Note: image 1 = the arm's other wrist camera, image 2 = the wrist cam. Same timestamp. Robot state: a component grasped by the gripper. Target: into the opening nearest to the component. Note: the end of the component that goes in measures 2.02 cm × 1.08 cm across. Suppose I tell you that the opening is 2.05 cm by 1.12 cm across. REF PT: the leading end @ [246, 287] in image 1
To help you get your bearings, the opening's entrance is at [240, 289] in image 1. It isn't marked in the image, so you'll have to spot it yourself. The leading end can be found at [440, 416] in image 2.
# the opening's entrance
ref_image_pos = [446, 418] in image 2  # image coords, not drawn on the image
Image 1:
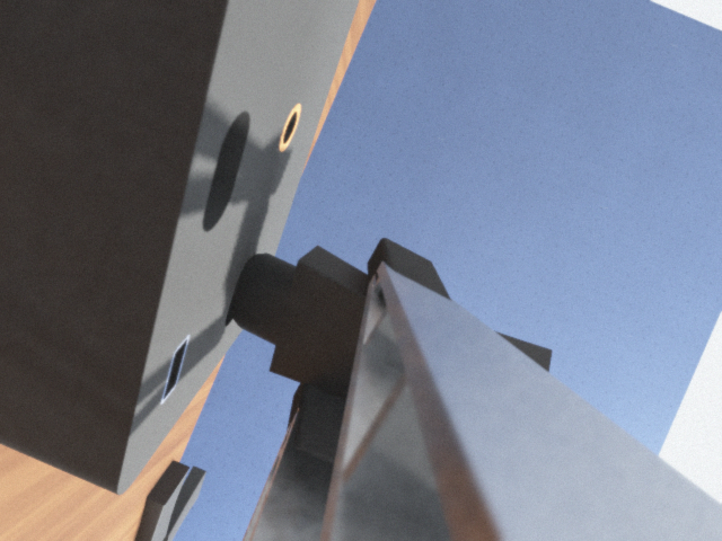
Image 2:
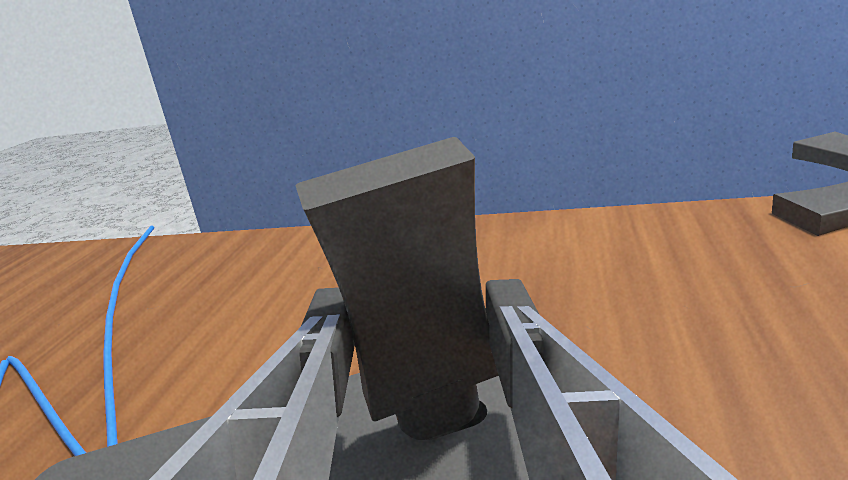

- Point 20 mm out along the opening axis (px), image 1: [317, 322]
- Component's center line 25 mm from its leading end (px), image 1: [340, 332]
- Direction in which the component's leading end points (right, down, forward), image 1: [-0.89, -0.40, 0.20]
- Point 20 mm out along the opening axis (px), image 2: [435, 349]
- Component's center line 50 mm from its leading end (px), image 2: [402, 251]
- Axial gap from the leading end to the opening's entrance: 1.4 mm
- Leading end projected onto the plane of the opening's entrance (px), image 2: [440, 421]
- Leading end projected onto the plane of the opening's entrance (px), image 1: [241, 285]
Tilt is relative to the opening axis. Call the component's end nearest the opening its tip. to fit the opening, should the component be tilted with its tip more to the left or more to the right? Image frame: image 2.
left
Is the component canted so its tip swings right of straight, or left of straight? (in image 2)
Right
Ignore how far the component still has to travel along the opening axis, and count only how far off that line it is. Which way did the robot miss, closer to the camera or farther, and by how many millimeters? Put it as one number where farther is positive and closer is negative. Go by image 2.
-0.9 mm
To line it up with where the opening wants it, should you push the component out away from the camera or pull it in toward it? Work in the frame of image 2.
Push out
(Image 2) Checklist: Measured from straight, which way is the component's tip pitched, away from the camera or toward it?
The tip is pitched 11° away from the camera.
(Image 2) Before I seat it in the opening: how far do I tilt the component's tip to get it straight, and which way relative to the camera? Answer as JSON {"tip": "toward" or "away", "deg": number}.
{"tip": "toward", "deg": 11}
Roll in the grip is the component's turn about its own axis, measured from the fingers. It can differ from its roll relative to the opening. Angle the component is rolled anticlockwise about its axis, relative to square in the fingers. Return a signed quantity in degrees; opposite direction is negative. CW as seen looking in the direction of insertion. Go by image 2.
16
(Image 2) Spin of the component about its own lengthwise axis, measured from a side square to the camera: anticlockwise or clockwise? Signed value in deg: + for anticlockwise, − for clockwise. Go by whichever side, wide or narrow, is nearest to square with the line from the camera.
9
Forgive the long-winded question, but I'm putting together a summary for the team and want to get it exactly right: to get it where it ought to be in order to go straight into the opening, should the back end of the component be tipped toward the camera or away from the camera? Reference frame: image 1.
Away
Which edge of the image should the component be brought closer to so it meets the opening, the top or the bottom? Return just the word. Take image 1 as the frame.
bottom
